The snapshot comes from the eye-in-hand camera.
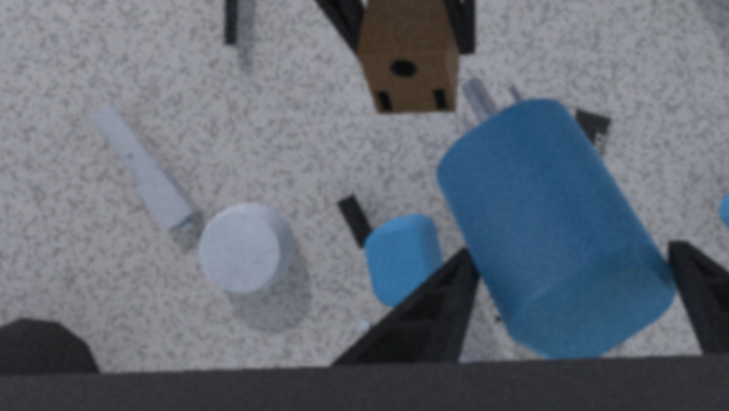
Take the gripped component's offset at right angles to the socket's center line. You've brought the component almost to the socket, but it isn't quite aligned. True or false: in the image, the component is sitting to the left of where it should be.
False
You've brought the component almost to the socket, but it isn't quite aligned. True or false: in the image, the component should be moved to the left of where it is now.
True
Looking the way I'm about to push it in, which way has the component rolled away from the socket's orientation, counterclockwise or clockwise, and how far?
Counterclockwise, 20°.
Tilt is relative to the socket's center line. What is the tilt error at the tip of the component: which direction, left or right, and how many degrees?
Left, 24°
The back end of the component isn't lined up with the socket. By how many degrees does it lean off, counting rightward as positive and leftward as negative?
+24°
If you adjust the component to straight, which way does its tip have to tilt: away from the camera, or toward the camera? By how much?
Toward the camera, 5 degrees
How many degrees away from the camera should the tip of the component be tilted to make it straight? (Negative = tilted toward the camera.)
-5°
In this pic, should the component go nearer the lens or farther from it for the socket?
Farther
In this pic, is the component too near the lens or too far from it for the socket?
Too near
